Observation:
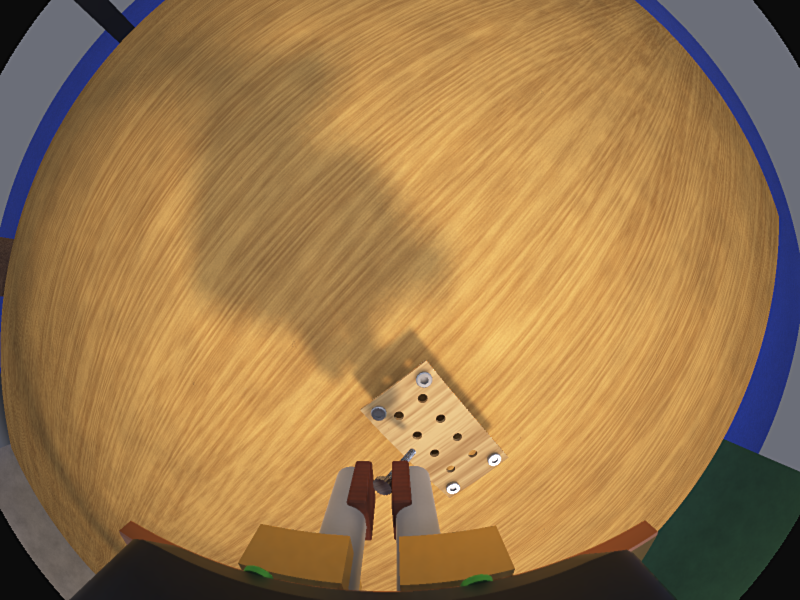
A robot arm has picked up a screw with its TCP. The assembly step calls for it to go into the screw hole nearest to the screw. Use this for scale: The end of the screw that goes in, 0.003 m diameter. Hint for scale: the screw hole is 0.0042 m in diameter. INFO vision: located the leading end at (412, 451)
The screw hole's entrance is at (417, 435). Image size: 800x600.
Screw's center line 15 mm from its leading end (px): (396, 470)
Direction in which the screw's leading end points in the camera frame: [0.42, -0.01, 0.91]
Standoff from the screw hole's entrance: 9.7 mm
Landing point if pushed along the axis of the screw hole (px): (411, 439)
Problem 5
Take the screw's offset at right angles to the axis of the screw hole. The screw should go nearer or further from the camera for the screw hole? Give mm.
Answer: Nearer, 1.9 mm.
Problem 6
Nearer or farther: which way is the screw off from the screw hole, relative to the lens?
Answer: Farther
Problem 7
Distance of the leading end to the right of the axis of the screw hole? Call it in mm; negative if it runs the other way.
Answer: -2.7
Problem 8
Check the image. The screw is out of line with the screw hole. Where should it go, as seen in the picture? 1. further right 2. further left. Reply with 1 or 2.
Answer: 1
